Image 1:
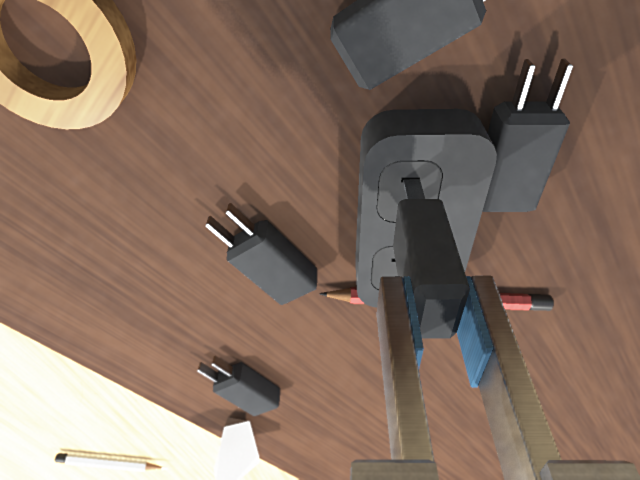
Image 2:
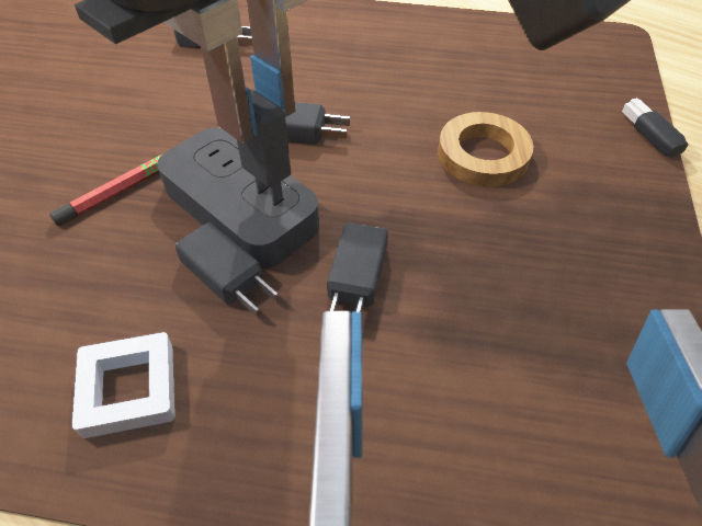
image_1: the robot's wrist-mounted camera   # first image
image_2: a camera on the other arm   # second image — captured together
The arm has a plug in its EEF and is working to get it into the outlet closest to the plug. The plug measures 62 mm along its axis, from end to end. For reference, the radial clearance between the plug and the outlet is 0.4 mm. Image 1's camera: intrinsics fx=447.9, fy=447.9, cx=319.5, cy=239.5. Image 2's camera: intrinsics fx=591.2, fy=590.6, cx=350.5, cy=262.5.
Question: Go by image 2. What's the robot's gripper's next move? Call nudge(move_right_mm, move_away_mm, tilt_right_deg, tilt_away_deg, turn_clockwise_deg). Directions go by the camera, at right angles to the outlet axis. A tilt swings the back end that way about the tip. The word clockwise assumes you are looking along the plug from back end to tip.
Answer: nudge(0.2, 0.2, 0, 0, 0)
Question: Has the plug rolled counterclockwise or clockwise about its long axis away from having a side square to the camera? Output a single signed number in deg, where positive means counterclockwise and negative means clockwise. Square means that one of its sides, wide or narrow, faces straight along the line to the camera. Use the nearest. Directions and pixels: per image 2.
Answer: +35
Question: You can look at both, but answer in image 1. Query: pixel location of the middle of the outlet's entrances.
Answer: (408, 193)
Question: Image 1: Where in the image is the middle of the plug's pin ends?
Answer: (409, 193)
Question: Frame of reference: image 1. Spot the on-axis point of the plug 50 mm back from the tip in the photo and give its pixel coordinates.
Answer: (431, 288)
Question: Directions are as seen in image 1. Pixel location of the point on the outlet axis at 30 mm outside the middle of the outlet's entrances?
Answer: (420, 245)
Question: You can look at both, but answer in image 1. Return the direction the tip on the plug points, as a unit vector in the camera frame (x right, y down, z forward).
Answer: [0.01, -0.67, 0.74]
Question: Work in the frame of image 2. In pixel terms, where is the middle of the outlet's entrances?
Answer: (270, 195)
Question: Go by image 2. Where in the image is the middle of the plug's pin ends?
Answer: (270, 195)
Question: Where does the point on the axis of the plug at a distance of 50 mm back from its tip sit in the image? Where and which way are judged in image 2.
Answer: (259, 123)
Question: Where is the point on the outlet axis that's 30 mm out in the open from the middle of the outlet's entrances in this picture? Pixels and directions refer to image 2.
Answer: (264, 154)
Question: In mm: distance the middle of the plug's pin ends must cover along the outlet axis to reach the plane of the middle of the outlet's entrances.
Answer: 0.2 mm
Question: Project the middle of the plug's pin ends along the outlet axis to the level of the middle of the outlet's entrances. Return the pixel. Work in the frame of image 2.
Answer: (270, 196)
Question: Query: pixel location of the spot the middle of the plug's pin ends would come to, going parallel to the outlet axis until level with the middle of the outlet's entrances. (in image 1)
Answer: (409, 193)
